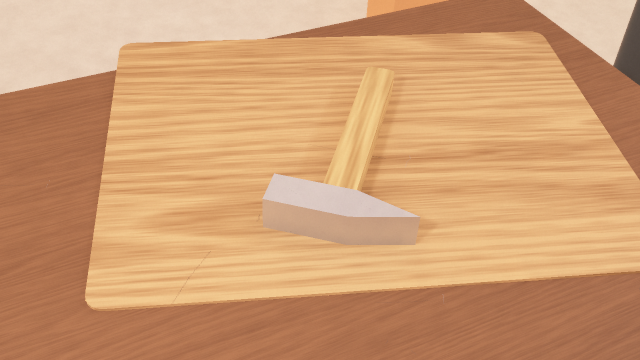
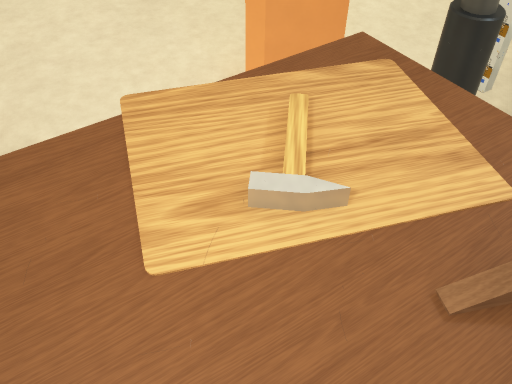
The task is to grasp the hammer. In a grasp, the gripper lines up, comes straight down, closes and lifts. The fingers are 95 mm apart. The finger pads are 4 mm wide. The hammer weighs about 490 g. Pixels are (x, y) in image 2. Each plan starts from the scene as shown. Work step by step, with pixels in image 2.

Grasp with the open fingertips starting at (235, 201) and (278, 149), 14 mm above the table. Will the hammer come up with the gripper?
Way in: clear.
The fingers overlap it by 12 mm from their tips.
They meet a corner or a slope.
That's too steep for friction to hold.
Answer: No.

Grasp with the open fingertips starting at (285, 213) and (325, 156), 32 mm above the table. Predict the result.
Way in: clear.
Between the pads: nothing. They close 6 mm short of it.
Answer: The fingers miss it, and close on air.

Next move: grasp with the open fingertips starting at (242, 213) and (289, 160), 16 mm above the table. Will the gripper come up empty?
Way in: a finger hits the hammer at (288, 157).
Answer: Yes

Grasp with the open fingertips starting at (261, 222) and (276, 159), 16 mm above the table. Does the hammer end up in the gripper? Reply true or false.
Way in: clear.
The fingers overlap it by 10 mm from their tips.
Width at the pads: 26 mm
Once gripped, the pads press on it about 5° from head-on.
Weight: about 490 g
Center of mass: (289, 186), 24 mm horizontally from the middle of where it's gripped
The pads can hold that.
Answer: true

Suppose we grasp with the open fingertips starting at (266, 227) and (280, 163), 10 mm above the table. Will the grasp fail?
Way in: clear.
The fingers overlap it by 16 mm from their tips.
Width at the pads: 26 mm
Once gripped, the pads press on it about 5° from head-on.
Weight: about 490 g
Center of mass: (289, 186), 18 mm horizontally from the middle of where it's gripped
The pads can hold that.
Answer: No
